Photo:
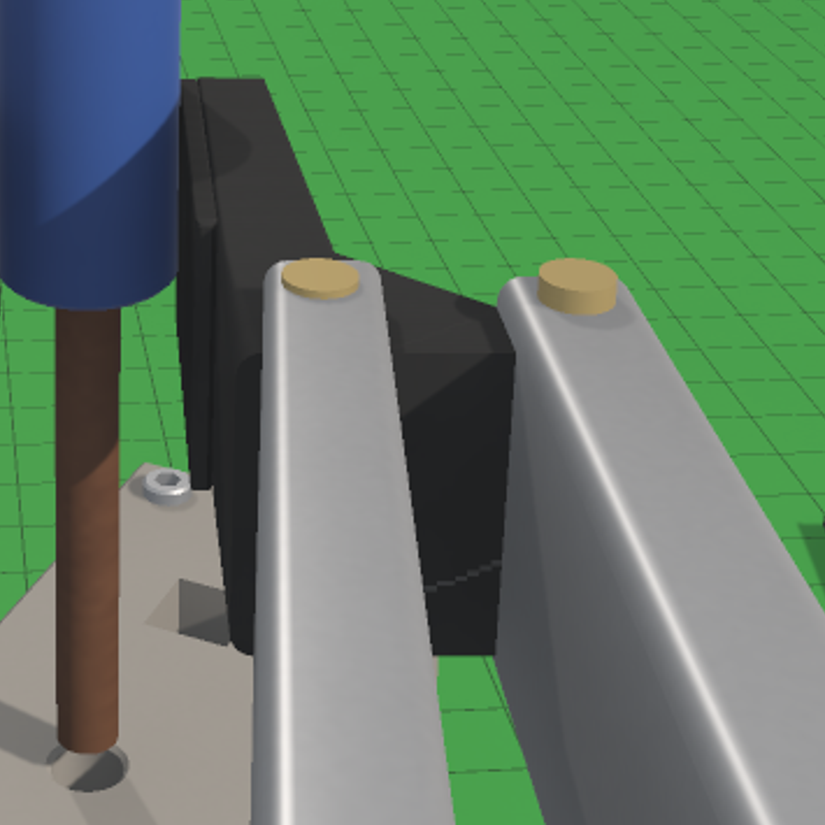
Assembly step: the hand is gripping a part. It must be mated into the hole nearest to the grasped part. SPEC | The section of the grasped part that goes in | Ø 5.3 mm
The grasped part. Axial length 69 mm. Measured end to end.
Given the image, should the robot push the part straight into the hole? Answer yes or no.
Yes. It's lined up and straight, so push it straight in.
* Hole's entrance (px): (87, 764)
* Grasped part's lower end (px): (87, 734)
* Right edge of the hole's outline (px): (123, 764)
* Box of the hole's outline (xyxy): [51, 741, 123, 788]
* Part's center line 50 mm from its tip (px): (87, 191)
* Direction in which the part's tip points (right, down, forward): [0.00, 0.95, 0.30]
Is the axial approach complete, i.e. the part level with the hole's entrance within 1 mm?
No
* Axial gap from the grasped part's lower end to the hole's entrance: 3 mm
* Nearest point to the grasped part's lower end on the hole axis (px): (87, 734)
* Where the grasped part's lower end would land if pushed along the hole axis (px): (87, 764)
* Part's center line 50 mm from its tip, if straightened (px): (88, 191)
